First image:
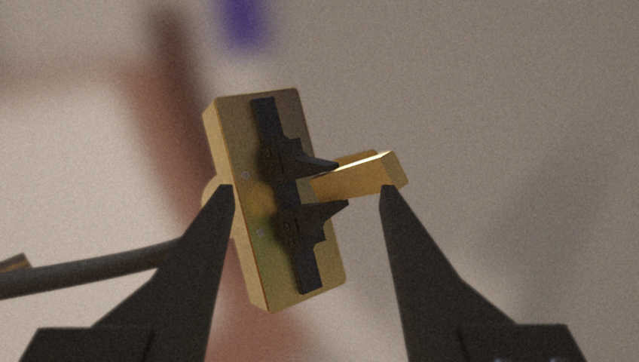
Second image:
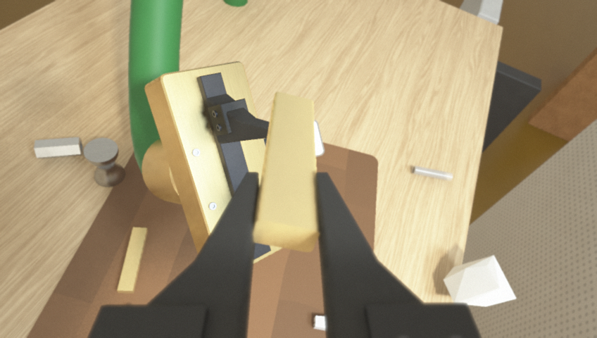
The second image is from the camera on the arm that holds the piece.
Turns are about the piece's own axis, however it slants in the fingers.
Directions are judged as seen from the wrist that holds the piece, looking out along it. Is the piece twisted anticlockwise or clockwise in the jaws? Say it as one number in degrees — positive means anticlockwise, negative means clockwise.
-13
